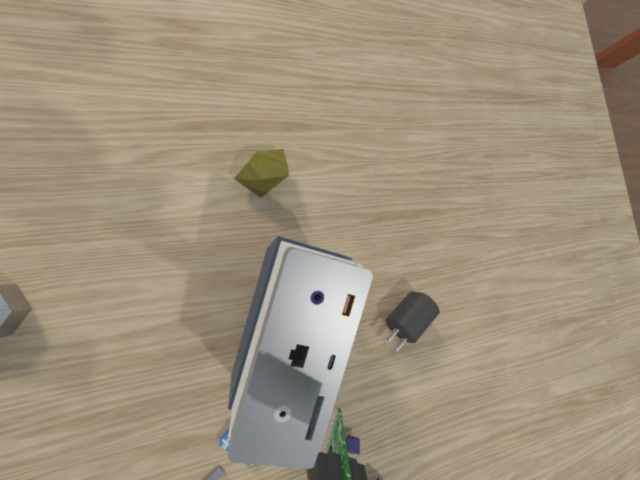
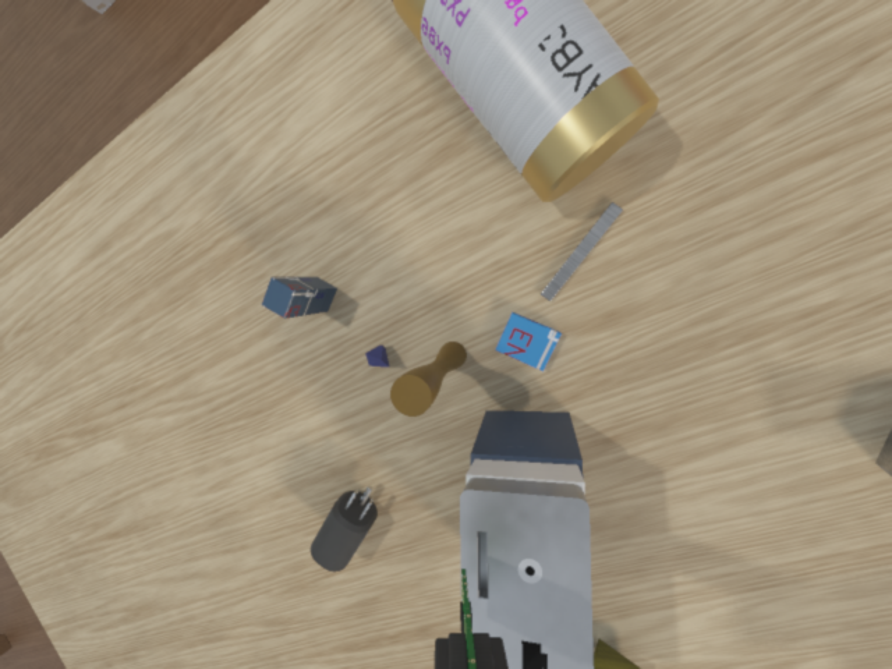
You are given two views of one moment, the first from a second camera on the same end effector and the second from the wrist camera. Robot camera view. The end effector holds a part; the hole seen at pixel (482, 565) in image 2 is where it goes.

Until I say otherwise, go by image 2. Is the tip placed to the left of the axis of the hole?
yes
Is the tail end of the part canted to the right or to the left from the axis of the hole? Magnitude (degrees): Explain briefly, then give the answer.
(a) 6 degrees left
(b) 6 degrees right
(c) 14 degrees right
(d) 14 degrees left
Tip at (463, 600)
20 mm back along its center line: (467, 645)
If it were straight, that would be at (451, 642)
The difference has a component of 16.2 px to the right
At about 3.43 px/mm, that's 16.2 / 3.43 = 4.7 mm
Its tail end leans asin(4.7 / 20) = 14° that way, so its tip points to the left
So: c
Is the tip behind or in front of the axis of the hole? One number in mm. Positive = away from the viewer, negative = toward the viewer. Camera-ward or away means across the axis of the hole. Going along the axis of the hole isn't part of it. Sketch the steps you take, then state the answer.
Image 2: tip at (463, 600), hole at (482, 565)
Image 1: tip at (332, 430), hole at (314, 418)
Let g be the gap along the axis, d the offset away from image 2's camera, and s the offset to the right in image 2
s ≈ -3.2 mm
In image 2 it looks 12.8 mm out along the axis: 0.49 g + 0.87 d + 0.02 s = 12.8
In image 1 it looks 7.9 mm out along the axis: 0.63 g - 0.52 d - 0.57 s = 7.9
Solving: g = 14.9 mm, d = 6.4 mm
So: 6.4
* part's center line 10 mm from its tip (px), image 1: (334, 445)
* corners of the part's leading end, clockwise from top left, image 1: (337, 407), (340, 408), (327, 453), (324, 452)
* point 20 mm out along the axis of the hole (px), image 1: (323, 448)
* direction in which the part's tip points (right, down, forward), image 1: [0.00, 0.01, 1.00]
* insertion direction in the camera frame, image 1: [-0.22, -0.08, 0.97]
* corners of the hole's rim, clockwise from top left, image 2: (477, 531), (486, 532), (487, 598), (478, 597)
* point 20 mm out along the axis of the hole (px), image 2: (474, 596)
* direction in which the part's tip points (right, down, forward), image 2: [0.00, 0.01, 1.00]
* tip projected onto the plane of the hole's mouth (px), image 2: (470, 577)
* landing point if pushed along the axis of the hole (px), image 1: (325, 410)
